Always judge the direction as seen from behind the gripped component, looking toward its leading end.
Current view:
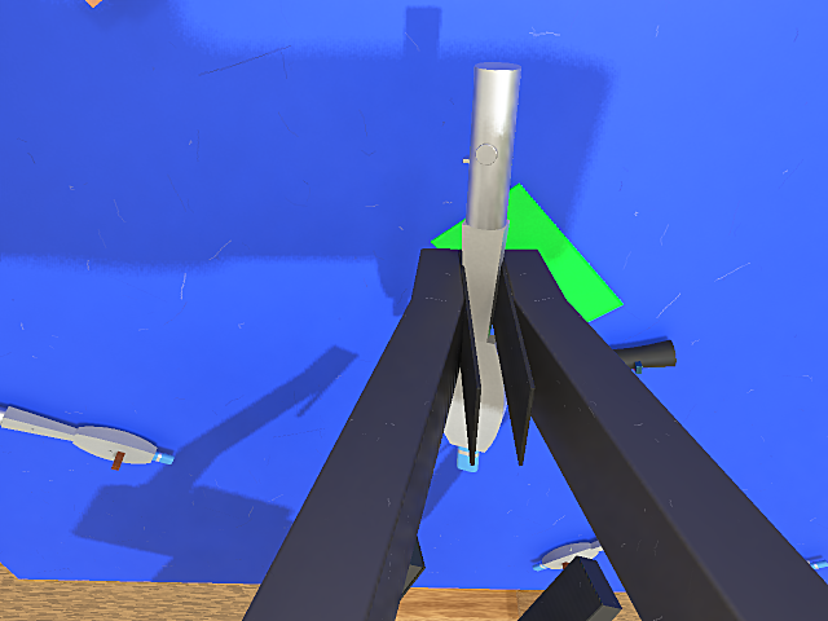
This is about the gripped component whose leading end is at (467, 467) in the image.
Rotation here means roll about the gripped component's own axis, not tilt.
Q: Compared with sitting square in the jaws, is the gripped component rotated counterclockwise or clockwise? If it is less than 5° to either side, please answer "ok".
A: Clockwise
